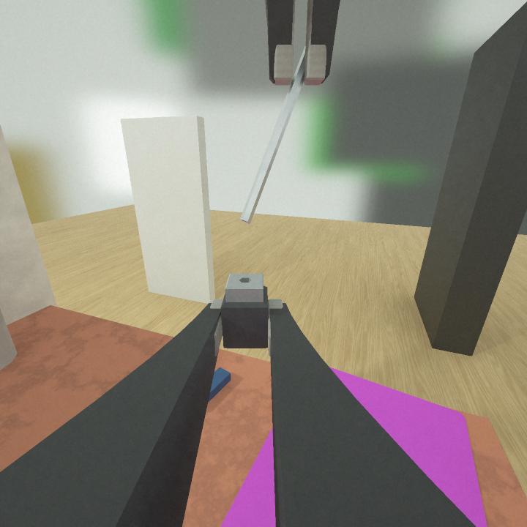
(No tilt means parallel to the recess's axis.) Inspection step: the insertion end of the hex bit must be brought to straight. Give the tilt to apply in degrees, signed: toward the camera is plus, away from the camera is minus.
-21°
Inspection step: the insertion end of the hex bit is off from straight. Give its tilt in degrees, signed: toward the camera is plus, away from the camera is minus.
21°
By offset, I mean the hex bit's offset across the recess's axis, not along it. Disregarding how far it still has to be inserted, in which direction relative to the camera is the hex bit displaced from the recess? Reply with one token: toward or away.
away
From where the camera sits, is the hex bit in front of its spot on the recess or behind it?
behind
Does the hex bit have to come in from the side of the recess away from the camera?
Yes
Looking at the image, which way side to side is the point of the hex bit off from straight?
Left
